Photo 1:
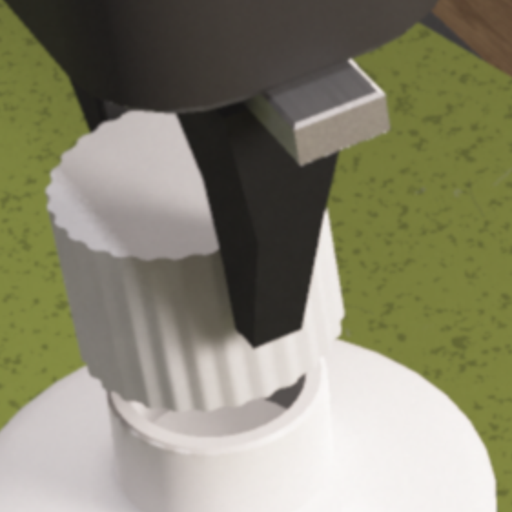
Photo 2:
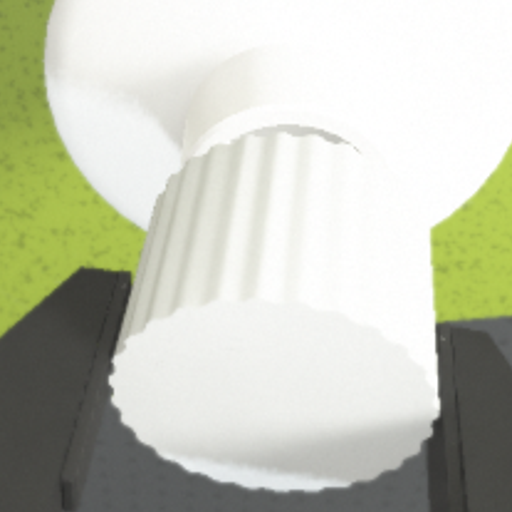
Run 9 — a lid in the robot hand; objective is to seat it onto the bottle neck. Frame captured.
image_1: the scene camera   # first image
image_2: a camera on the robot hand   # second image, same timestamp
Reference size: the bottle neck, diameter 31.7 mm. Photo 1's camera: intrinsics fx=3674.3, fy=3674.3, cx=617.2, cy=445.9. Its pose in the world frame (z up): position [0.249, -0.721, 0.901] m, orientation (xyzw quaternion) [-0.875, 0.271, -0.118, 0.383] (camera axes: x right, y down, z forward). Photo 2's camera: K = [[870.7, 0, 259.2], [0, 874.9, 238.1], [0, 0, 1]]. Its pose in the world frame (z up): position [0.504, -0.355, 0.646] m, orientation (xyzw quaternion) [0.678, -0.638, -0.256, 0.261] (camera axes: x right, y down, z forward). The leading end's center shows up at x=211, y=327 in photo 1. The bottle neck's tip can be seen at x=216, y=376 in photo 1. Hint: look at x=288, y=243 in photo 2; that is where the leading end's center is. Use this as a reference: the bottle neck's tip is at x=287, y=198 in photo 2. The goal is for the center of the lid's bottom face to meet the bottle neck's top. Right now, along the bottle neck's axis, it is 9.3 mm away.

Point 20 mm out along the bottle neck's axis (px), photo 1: x=205, y=269
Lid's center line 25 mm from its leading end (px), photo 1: x=184, y=185
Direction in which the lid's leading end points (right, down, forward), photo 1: [0.08, 0.76, 0.64]
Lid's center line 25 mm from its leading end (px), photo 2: x=272, y=396
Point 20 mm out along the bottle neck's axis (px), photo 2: x=289, y=301
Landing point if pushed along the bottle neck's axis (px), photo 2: x=287, y=198
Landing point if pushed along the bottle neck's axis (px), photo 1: x=216, y=376
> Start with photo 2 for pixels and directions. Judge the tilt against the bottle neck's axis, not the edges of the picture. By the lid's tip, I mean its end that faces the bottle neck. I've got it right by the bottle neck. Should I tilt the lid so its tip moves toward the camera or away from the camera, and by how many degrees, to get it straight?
Tip away from the camera, 2°
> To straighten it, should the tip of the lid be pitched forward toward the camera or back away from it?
The tip should be pitched back away from the camera.
